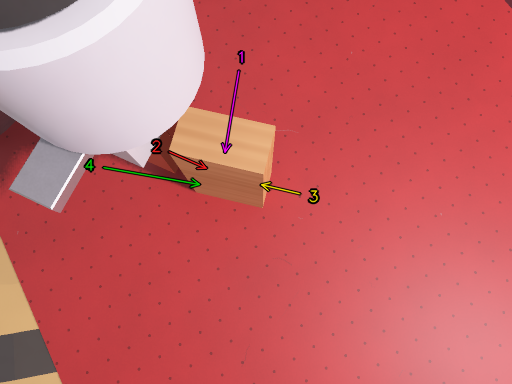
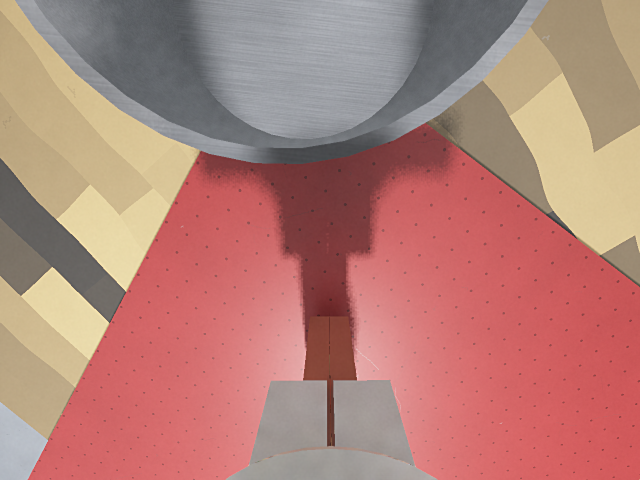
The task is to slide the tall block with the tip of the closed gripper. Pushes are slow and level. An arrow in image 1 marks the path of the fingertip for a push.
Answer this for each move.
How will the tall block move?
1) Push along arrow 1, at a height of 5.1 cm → It starts to tip over.
